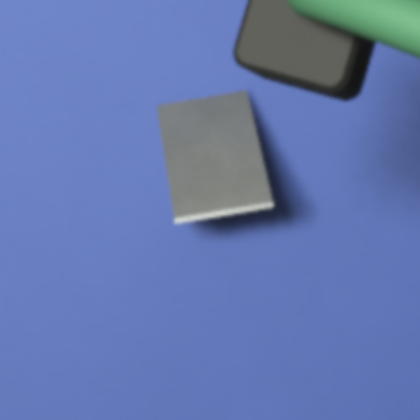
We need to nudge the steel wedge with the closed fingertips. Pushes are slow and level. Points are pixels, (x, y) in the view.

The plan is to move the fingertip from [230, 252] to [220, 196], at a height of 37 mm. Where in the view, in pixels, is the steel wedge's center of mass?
[214, 168]

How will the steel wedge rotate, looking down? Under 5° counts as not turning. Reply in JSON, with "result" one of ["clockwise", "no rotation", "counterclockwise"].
{"result": "no rotation"}
